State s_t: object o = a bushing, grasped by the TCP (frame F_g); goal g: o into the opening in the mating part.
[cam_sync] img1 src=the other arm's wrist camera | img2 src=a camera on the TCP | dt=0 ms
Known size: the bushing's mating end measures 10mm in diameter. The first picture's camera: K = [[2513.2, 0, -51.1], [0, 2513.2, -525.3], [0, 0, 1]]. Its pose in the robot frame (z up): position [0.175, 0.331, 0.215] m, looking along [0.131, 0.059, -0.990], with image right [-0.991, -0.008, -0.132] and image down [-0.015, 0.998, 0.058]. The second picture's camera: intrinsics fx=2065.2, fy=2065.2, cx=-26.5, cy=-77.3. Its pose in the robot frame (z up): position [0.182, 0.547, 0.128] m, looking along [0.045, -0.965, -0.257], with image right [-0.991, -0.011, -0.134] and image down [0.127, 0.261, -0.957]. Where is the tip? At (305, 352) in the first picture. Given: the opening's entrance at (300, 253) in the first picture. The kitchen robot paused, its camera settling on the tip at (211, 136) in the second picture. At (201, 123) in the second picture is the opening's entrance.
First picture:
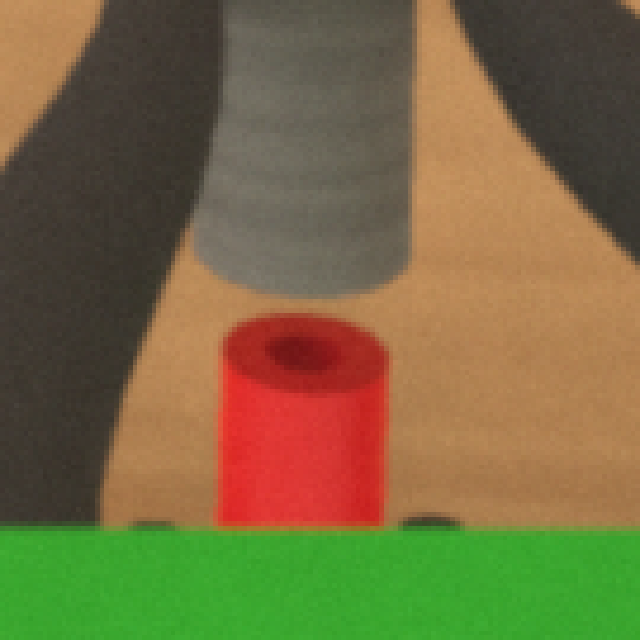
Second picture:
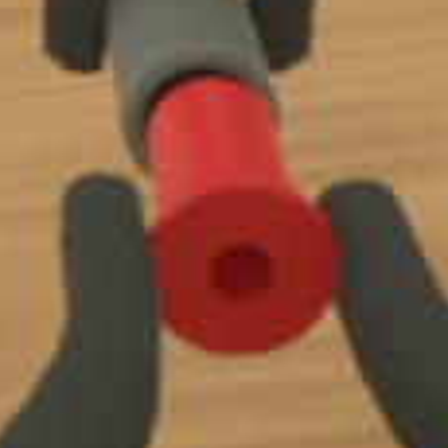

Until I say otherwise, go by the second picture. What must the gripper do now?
Move the bushing 0.5 mm left and 1.3 mm away from the camera. Then guide it straight in.
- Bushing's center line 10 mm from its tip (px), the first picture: (300, 507)
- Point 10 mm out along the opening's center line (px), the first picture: (297, 411)
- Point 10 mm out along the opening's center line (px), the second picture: (214, 176)
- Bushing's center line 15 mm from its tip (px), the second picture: (231, 227)
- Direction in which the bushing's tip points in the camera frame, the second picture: [0.01, -0.34, 0.94]
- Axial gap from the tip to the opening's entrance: 5.6 mm
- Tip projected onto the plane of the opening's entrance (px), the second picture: (204, 108)
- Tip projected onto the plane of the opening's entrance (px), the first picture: (306, 263)
